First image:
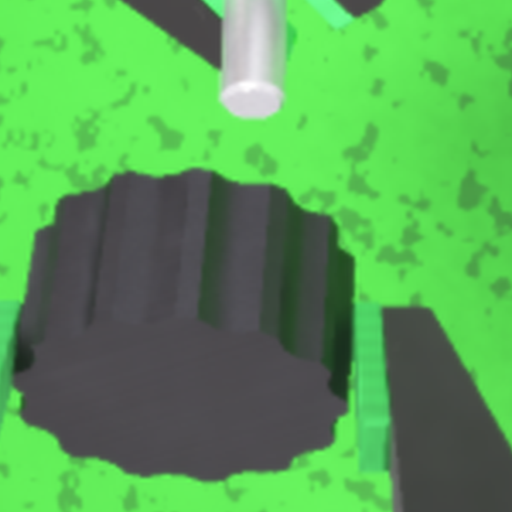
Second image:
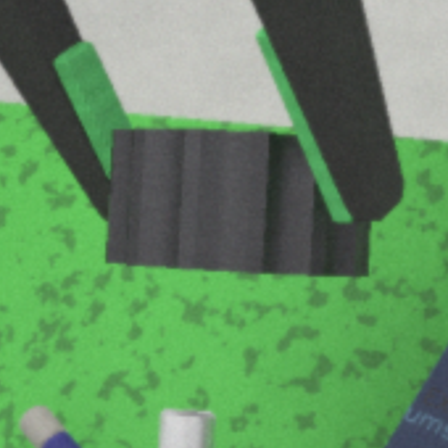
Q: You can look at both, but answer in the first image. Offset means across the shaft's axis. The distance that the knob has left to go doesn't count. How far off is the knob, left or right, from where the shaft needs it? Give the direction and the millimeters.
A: 4.8 mm left
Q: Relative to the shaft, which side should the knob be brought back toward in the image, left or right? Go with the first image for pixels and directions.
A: Right
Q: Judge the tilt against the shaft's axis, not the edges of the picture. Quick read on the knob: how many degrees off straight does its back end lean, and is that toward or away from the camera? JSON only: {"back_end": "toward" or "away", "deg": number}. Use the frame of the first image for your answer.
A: {"back_end": "toward", "deg": 4}
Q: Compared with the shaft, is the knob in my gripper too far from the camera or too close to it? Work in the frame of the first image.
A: It's too far from the camera.
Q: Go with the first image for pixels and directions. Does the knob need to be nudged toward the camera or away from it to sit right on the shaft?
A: Toward it
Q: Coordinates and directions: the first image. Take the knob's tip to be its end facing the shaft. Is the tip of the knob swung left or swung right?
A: It's swung right.
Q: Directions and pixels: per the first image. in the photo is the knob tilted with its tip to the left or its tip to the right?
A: right
